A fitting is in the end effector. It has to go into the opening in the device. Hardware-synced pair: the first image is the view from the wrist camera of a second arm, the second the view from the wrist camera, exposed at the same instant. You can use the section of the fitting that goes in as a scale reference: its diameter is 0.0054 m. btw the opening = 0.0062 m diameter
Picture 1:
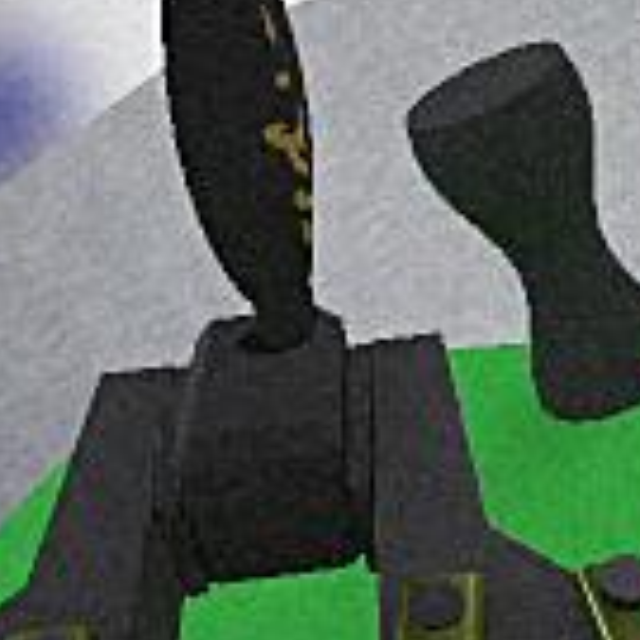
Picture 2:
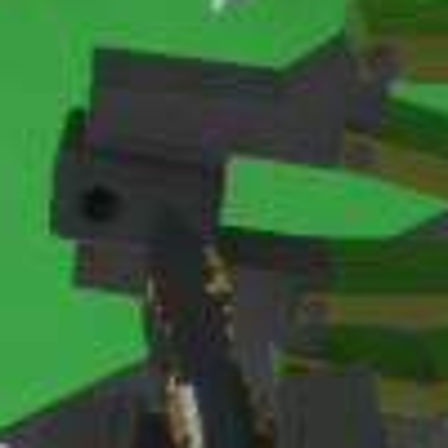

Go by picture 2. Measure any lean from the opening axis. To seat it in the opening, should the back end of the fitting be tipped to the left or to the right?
left
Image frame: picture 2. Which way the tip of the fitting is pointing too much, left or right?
It points too much to the left.
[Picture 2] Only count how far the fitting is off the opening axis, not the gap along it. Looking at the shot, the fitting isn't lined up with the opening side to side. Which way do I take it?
Left
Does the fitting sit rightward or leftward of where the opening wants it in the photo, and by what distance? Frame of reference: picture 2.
Rightward, 9.1 mm
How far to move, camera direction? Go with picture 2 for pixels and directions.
3.7 mm away from the camera.
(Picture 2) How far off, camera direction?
3.7 mm too close to the camera.
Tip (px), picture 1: (290, 334)
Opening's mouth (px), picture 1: (270, 336)
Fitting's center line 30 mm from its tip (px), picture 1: (224, 25)
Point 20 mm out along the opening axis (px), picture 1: (226, 149)
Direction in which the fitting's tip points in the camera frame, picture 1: [0.02, 0.71, 0.70]
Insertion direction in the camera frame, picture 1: [0.07, 0.82, 0.57]
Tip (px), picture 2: (165, 218)
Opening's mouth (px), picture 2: (100, 206)
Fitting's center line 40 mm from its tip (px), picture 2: (205, 396)
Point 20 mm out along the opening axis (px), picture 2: (84, 284)
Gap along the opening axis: 5.5 mm
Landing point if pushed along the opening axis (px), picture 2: (167, 198)
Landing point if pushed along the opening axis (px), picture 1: (301, 384)
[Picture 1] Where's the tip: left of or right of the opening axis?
Right
